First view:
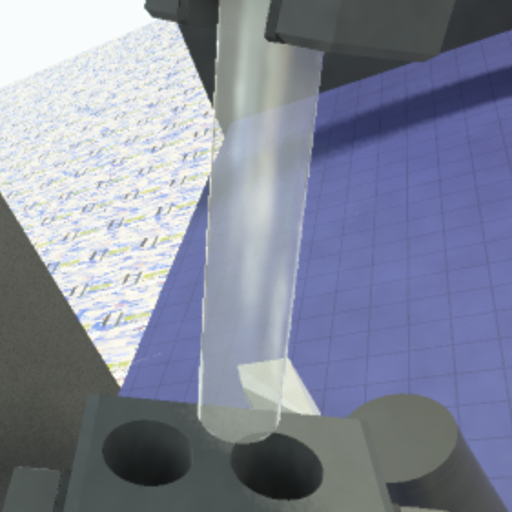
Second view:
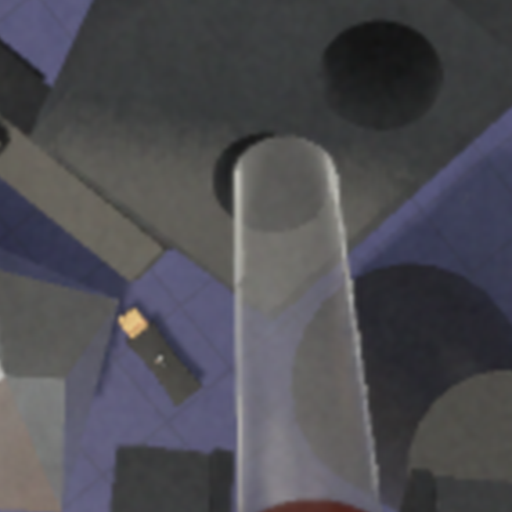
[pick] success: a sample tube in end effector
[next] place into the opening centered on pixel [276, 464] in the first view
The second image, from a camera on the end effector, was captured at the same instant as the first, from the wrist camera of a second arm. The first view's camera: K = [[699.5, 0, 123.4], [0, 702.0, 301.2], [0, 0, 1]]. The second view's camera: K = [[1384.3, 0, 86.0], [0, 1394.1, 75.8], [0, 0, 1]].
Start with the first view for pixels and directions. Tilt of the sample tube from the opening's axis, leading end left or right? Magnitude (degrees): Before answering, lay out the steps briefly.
Leading end at (237, 420)
30 mm back along its center line: (255, 215)
If it were straight, that would be at (272, 225)
The difference has a component of 19.9 px left
At about 8.65 px/mm, that's 19.9 / 8.65 = 2.3 mm
Its rear end leans asin(2.3 / 30) = 4° that way, so its leading end points right
Answer: Right, 4°
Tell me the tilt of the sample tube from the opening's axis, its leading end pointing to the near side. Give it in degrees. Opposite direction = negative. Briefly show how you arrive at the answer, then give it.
Leading end at (237, 420)
30 mm back along its center line: (255, 215)
If it were straight, that would be at (272, 225)
The difference has a component of 8.3 px to the far side
At about 3.7 px/mm, that's 8.3 / 3.7 = 2.2 mm
Its rear end leans asin(2.2 / 30) = 4° that way, so its leading end points to the near side
Answer: 4
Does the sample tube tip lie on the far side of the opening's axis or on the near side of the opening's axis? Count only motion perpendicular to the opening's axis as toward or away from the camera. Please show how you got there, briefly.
The first view: leading end at (237, 420), opening at (276, 464)
The second view: leading end at (284, 175), opening at (269, 183)
Let g be the gap along the axis, d the offset away from the first view's camera, and s the offset to the right in the first view
s ≈ -6.6 mm
In the first view it looks 4.4 mm out along the axis: 0.72 g + 0.69 d + 0.03 s = 4.4
In the second view it looks 1.5 mm across the axis (right is positive): 0.71 d - 0.7 s = 1.5
Solving: g = 10.6 mm, d = -4.4 mm
Answer: Near side
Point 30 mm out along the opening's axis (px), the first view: (315, 294)
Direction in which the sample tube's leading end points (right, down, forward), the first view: [0.00, 0.89, 0.46]
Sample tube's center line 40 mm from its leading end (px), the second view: (303, 424)
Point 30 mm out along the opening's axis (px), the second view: (246, 338)
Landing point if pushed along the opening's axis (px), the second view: (290, 128)
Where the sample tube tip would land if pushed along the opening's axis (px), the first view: (227, 474)
